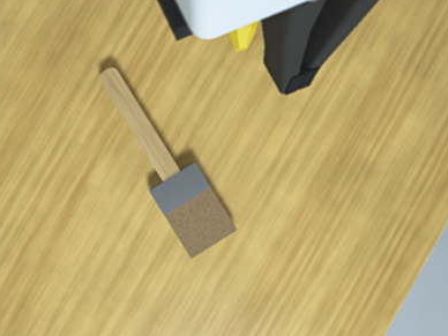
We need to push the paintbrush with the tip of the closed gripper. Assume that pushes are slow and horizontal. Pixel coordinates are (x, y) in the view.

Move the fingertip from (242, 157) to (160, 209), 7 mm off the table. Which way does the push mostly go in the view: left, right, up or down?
left

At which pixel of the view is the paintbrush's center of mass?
(171, 175)

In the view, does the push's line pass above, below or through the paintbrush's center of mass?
Below it

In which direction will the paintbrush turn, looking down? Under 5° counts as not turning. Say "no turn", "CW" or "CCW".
CW
